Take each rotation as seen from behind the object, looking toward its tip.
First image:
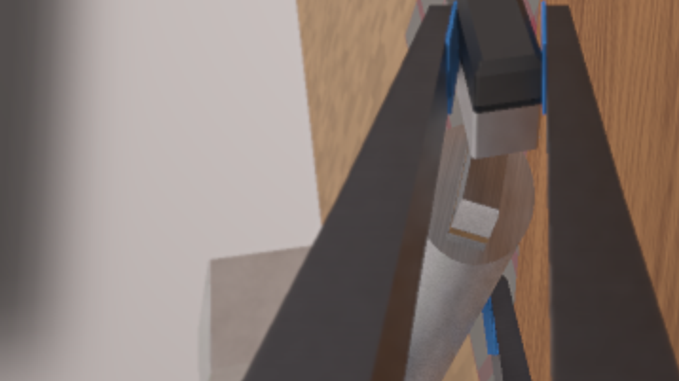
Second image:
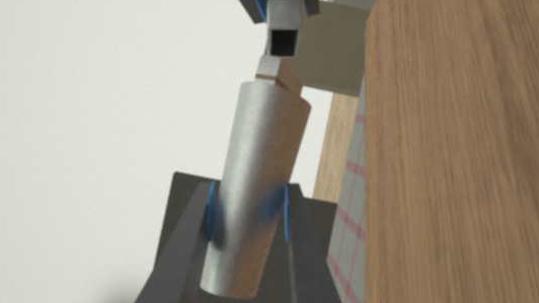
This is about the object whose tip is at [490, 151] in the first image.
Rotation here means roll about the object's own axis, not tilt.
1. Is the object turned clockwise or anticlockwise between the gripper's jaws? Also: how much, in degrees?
20° anticlockwise
